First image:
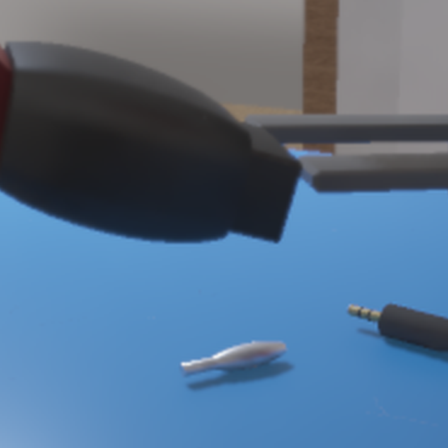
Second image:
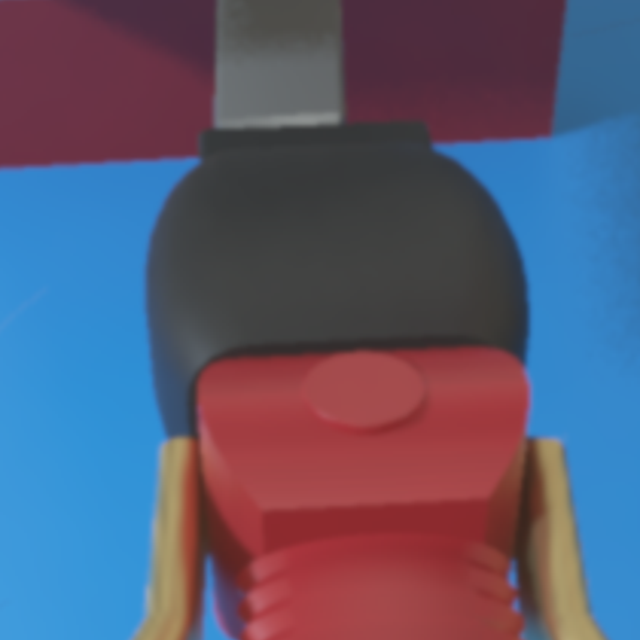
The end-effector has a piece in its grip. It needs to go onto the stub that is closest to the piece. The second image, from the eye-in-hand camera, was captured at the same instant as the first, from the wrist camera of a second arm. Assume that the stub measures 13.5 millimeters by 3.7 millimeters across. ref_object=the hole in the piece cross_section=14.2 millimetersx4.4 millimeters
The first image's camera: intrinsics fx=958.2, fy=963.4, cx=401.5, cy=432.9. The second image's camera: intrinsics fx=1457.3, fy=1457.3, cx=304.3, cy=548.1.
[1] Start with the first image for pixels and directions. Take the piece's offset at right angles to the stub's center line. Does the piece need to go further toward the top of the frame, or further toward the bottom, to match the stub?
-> Further toward the top
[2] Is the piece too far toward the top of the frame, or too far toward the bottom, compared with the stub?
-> Too far toward the bottom
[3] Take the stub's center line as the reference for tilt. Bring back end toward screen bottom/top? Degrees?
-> Toward screen bottom, 15°
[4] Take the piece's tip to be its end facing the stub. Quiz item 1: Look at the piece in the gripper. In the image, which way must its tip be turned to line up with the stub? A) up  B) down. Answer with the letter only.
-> A
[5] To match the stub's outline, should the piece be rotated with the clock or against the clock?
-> against
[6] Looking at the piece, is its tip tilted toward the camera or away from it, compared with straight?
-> away
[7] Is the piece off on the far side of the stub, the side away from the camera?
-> No
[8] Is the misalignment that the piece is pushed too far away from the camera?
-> No
